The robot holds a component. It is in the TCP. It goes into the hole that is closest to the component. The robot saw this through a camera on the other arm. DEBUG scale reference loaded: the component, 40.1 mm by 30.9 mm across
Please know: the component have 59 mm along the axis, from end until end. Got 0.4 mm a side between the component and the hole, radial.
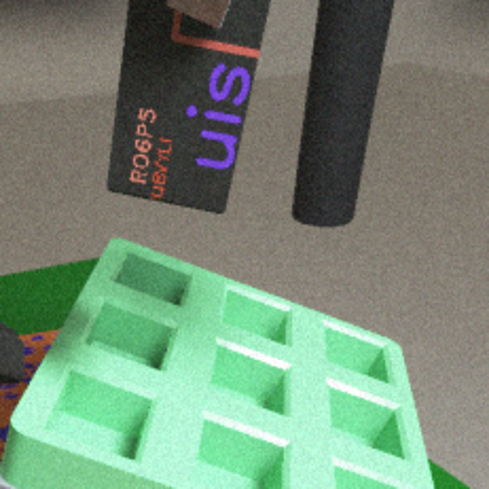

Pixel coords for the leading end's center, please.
[173, 186]

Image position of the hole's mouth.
[102, 409]

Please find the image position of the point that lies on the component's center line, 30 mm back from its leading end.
[195, 59]

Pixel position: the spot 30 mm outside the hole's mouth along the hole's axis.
[126, 333]

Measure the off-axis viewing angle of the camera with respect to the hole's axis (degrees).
57.0 degrees

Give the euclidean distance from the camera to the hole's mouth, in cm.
25.6 cm

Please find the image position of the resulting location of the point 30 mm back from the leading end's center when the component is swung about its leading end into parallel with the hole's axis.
[212, 65]

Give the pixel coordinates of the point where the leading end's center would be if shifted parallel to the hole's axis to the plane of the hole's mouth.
[102, 408]

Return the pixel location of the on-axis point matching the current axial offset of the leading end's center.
[173, 187]

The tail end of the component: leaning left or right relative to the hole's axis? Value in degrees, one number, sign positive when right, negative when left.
-8.8

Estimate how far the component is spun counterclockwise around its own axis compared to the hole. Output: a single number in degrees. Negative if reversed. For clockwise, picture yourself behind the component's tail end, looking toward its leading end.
0.0

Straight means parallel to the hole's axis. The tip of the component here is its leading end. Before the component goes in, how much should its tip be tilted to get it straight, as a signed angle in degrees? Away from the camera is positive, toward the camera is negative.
+4.2°

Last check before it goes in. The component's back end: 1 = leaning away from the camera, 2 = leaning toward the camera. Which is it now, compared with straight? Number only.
1

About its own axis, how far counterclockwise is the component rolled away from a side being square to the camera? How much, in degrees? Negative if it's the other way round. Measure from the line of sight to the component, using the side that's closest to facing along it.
-4.0

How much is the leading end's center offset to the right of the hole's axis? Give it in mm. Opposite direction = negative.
-0.1

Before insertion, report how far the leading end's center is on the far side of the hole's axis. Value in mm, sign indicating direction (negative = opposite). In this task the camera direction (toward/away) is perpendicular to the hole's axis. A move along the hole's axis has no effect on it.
+0.1
